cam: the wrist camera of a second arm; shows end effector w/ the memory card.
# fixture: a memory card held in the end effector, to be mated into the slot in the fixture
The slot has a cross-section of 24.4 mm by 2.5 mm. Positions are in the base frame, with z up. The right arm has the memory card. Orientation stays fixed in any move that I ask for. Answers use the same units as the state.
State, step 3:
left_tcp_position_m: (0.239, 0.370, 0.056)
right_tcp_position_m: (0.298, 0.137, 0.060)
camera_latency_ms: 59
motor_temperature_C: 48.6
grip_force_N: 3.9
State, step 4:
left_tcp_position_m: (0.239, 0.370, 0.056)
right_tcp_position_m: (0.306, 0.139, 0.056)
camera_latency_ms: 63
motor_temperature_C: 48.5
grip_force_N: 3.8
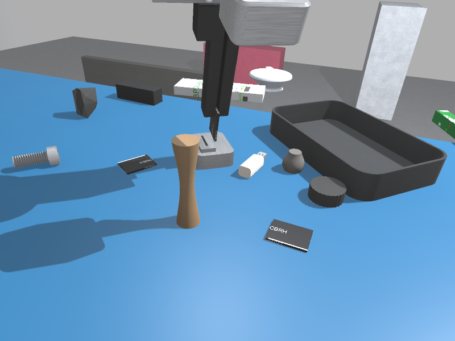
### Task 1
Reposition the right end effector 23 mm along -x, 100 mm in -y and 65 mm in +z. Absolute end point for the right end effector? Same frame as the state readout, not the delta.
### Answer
(0.283, 0.039, 0.121)
